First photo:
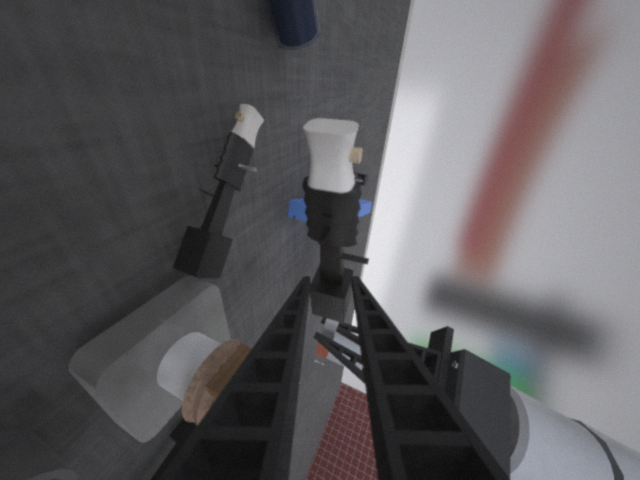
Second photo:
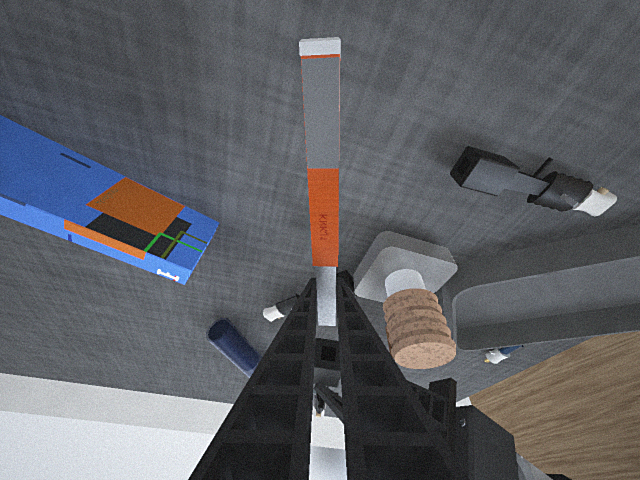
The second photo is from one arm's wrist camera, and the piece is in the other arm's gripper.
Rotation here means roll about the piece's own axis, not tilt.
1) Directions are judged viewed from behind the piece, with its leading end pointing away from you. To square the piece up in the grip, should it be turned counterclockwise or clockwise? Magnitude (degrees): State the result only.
counterclockwise, 18°
